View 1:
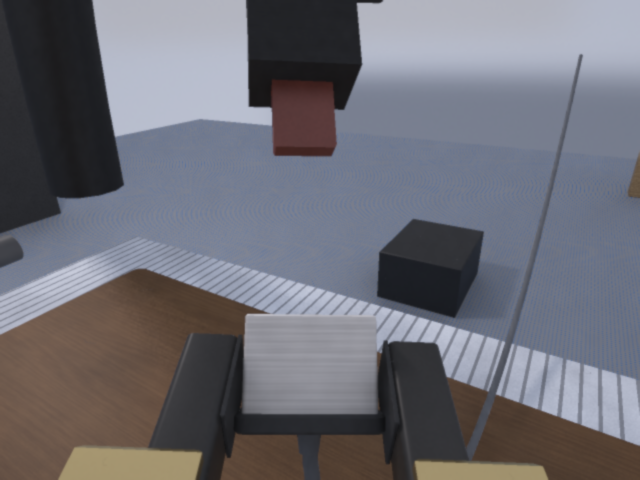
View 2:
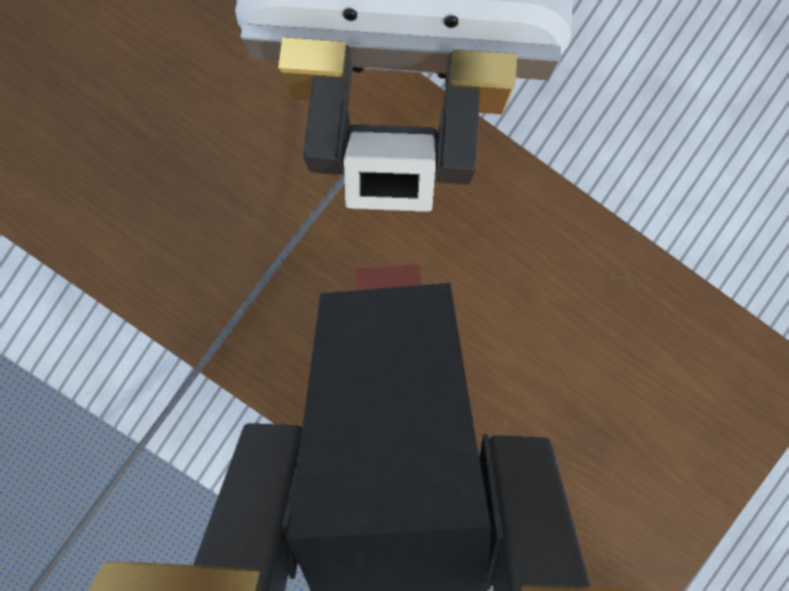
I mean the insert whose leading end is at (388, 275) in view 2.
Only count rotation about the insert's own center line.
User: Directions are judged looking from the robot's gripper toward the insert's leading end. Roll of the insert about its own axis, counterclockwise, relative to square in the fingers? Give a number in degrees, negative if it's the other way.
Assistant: +6

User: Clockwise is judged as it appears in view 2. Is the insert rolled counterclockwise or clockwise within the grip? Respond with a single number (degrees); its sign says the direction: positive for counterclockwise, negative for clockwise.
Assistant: +6

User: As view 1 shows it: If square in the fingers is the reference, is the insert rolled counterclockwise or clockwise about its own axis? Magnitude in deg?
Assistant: clockwise, 6°

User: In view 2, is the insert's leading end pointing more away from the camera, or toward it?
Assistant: away
